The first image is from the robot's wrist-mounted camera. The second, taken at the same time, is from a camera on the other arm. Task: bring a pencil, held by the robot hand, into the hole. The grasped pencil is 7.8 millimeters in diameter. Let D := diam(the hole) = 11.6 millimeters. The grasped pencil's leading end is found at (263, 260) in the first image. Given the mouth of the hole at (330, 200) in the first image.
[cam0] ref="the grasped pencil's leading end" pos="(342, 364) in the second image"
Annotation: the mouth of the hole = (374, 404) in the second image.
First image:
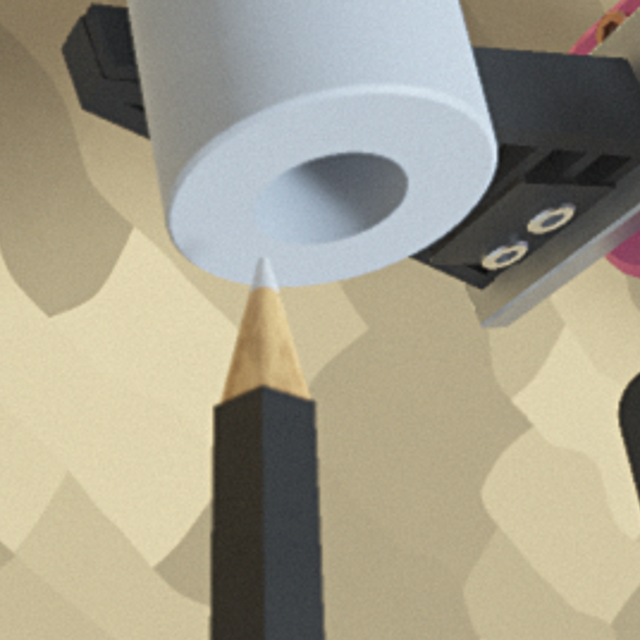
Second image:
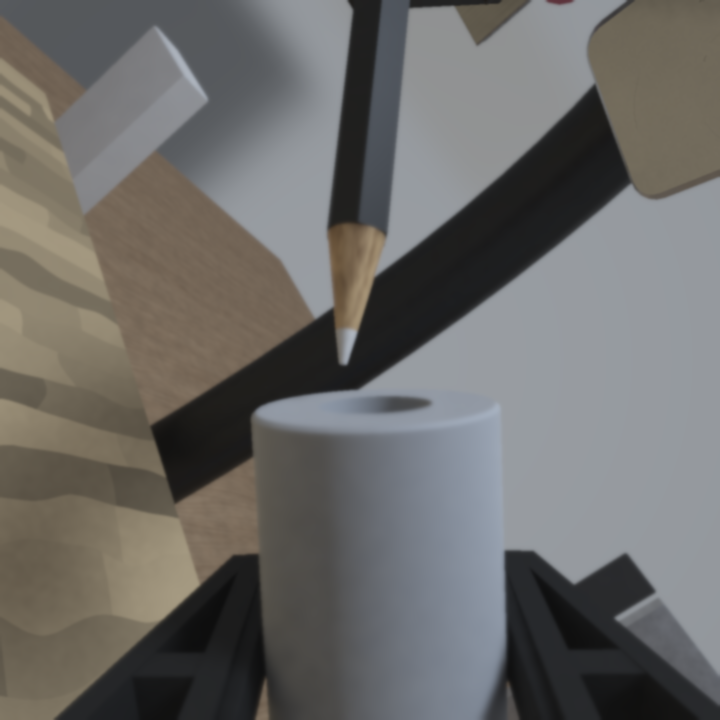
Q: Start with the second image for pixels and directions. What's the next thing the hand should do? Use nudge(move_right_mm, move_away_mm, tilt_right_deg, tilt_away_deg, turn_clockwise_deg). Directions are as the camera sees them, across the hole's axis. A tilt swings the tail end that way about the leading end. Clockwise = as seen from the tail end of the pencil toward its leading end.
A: nudge(3.2, -4.7, -8, -15, 0)
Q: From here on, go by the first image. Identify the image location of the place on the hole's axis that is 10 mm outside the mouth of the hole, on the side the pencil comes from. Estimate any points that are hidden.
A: (356, 320)
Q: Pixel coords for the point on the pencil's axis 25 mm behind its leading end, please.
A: (267, 547)
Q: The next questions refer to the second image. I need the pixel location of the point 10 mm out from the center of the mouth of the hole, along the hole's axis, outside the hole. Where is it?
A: (370, 305)
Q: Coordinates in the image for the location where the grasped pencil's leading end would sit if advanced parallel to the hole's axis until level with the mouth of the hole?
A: (344, 398)
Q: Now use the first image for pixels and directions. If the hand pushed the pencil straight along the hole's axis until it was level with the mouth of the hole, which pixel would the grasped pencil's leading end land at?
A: (254, 215)
